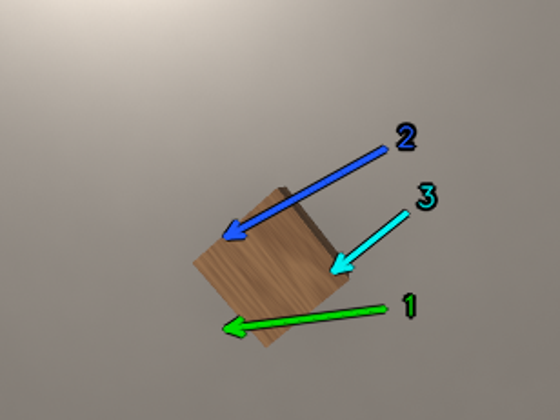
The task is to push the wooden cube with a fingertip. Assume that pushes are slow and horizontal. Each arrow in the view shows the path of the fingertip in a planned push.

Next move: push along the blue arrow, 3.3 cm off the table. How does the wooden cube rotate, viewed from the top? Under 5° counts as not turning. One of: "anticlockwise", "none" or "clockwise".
anticlockwise
